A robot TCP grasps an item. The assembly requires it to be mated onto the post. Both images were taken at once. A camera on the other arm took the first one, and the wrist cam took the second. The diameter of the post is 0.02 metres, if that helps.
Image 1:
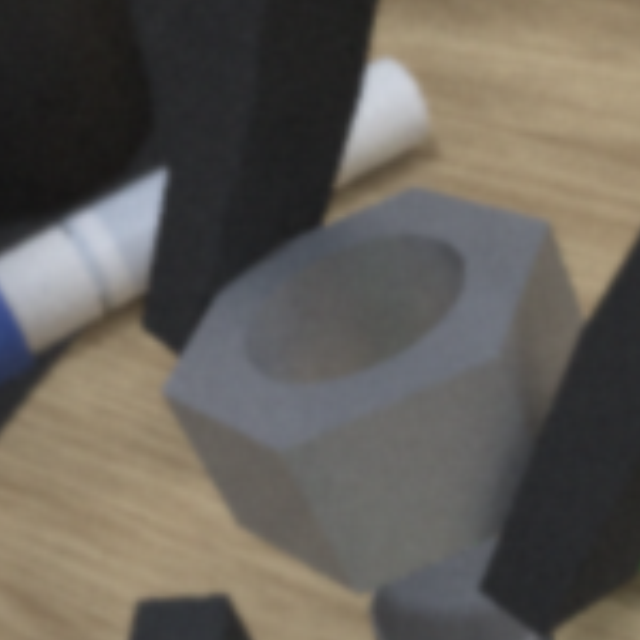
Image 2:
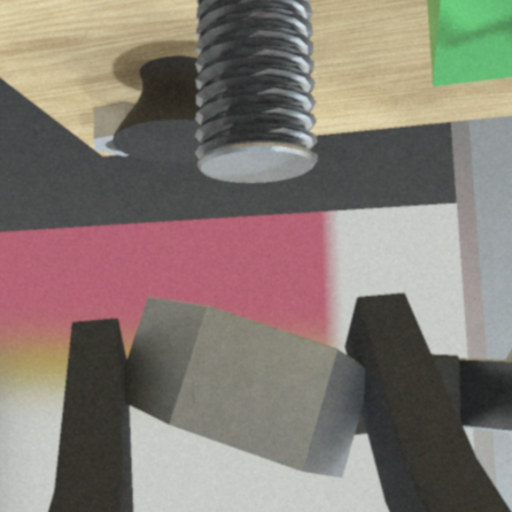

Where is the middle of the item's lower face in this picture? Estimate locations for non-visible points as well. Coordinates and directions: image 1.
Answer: (420, 449)
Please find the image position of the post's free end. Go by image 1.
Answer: (457, 599)
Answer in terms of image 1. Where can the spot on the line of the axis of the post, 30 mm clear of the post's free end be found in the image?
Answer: (423, 421)
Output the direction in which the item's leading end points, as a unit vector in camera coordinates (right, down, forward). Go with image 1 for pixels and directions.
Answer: [0.29, 0.75, 0.60]
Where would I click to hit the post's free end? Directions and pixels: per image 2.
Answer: (256, 167)
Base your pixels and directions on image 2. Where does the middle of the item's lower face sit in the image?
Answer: (258, 332)
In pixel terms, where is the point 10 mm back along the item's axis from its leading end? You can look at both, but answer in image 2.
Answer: (239, 393)
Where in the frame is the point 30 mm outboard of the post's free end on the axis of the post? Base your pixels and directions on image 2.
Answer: (259, 352)
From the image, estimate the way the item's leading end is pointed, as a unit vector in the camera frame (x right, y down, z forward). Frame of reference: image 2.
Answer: [0.32, -0.94, 0.15]
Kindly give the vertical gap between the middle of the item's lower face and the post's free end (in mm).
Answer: 26.9
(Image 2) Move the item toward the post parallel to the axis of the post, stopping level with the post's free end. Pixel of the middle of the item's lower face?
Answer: (255, 169)
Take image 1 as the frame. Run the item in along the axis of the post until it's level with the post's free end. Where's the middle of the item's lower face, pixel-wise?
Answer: (451, 605)
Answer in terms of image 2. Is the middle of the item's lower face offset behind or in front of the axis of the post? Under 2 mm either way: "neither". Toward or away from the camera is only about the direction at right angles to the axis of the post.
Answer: neither
